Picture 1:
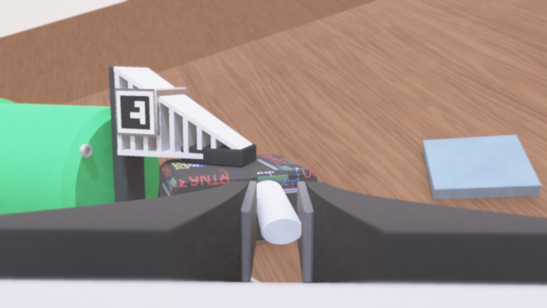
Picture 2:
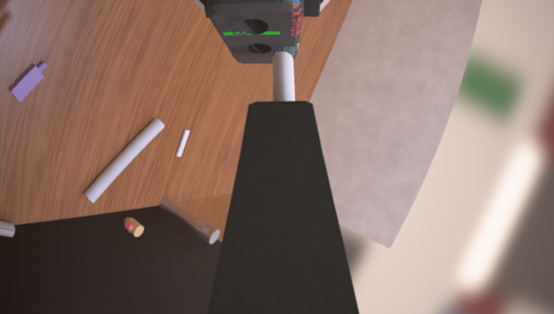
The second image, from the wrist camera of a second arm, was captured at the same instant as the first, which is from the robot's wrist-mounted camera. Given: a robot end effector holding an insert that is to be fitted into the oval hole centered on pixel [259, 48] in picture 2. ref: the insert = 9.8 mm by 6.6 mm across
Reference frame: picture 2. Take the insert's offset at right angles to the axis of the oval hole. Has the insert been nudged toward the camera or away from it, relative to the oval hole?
Toward it
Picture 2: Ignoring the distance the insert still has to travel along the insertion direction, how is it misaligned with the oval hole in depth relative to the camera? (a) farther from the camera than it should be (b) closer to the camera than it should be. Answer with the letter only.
b
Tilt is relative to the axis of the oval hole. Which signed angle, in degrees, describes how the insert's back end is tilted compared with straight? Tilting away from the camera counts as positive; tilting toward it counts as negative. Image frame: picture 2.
-15°
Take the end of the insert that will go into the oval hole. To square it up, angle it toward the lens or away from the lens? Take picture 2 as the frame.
Toward the lens
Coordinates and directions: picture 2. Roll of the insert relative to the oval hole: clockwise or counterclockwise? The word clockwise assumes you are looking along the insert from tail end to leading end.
counterclockwise
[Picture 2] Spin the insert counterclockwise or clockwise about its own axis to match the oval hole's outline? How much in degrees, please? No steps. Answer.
5° clockwise
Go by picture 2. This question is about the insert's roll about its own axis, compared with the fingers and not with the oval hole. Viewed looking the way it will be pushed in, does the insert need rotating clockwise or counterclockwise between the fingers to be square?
clockwise
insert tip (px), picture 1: (266, 190)
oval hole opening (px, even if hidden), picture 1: (264, 209)
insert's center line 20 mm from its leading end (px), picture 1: (272, 205)
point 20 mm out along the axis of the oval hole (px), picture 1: (286, 228)
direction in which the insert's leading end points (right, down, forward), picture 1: [-0.09, -0.13, 0.99]
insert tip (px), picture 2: (282, 59)
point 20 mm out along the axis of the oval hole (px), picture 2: (257, 109)
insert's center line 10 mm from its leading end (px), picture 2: (283, 86)
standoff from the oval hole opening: 4 mm
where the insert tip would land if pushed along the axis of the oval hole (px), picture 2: (282, 48)
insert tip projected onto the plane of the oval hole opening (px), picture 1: (263, 187)
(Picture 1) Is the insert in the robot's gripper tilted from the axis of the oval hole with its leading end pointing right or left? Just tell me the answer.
right
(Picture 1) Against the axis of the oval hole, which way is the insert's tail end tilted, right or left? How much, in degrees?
15° left
